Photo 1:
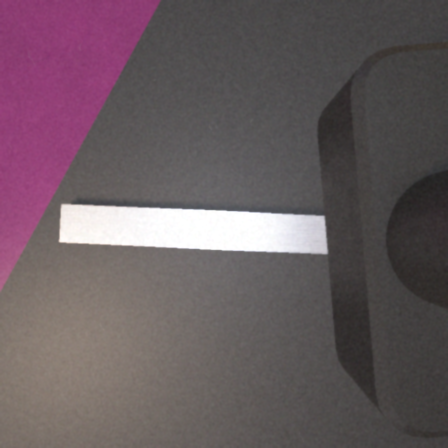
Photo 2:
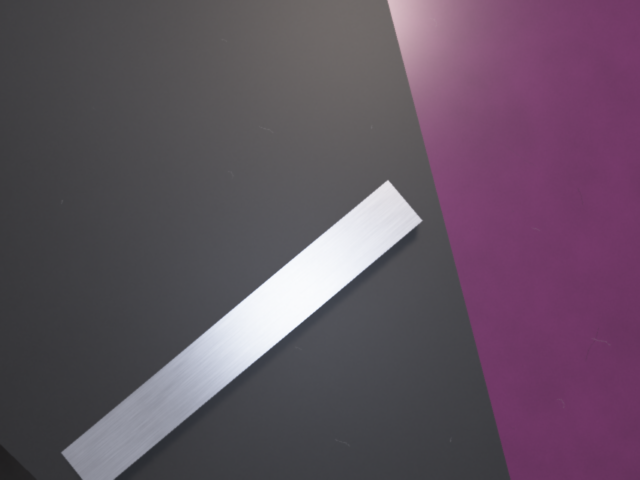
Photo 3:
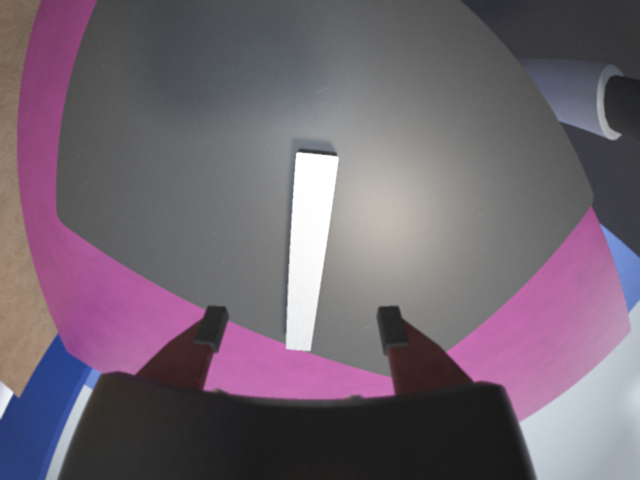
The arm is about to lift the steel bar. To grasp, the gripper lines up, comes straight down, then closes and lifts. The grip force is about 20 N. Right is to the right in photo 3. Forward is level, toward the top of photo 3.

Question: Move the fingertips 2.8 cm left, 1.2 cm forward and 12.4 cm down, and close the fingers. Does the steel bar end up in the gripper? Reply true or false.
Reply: false

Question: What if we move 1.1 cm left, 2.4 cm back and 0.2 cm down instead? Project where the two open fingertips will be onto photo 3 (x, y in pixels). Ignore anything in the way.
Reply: (220, 338) and (347, 341)

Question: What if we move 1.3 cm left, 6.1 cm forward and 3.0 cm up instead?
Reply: (103, 221) and (375, 211)

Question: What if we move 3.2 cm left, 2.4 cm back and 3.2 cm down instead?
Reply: (202, 296) and (306, 299)

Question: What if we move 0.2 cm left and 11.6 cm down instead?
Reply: (268, 201) and (348, 200)
